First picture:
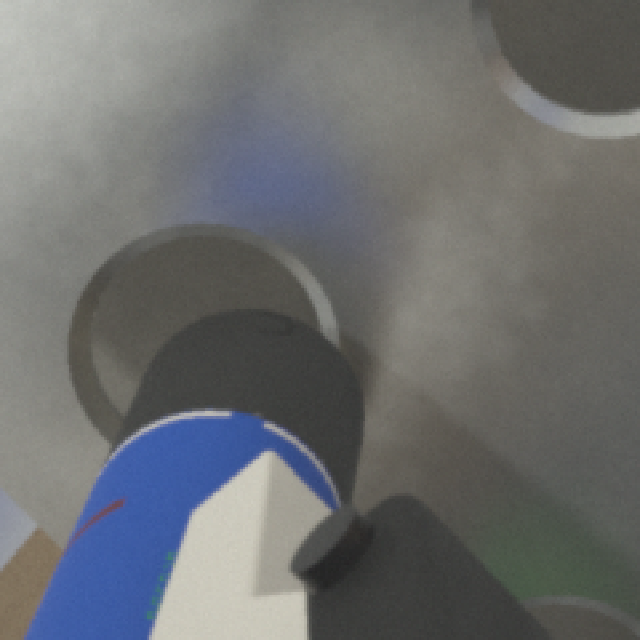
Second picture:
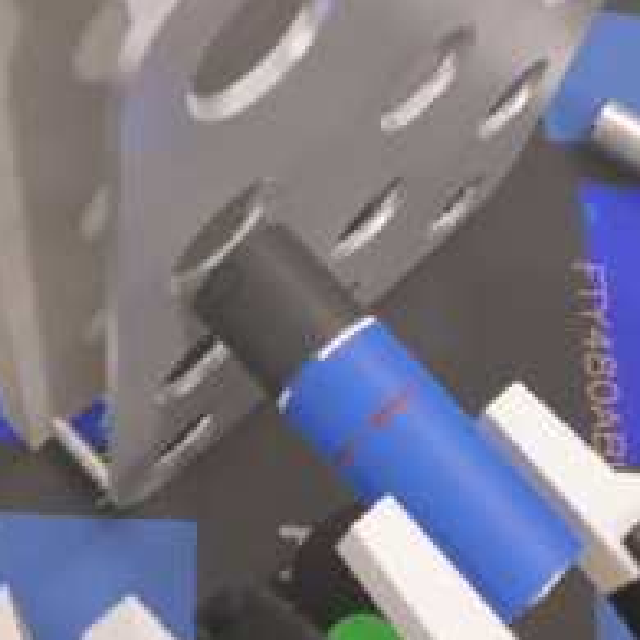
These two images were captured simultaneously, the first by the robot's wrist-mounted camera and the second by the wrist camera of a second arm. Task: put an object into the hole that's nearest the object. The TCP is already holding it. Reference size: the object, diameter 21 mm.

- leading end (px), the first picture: (251, 414)
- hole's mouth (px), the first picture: (204, 353)
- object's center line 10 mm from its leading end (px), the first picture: (235, 465)
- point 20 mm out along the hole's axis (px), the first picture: (173, 445)
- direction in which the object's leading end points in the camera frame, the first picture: [-0.01, -0.19, 0.98]
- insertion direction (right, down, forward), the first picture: [-0.04, -0.16, 0.99]
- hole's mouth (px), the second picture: (227, 237)
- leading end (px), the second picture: (239, 268)
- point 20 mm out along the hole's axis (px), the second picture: (316, 323)
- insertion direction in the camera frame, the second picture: [-0.67, -0.70, 0.24]
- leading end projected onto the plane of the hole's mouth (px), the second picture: (225, 254)
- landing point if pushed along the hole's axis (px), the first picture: (255, 400)
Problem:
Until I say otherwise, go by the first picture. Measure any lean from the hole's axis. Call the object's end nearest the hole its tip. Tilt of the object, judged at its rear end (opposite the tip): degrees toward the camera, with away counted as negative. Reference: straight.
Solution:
-2°
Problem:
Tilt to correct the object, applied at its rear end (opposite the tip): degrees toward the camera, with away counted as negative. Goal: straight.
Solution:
2°
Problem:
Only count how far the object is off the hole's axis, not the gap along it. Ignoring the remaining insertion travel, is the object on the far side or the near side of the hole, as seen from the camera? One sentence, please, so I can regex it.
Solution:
It is on the far side.
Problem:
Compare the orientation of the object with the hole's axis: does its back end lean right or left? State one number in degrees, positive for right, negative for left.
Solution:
-1
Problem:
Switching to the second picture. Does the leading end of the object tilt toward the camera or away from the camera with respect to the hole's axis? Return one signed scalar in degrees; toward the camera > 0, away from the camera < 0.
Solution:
-1
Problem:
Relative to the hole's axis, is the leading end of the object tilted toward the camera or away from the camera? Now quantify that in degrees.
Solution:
away, 1°
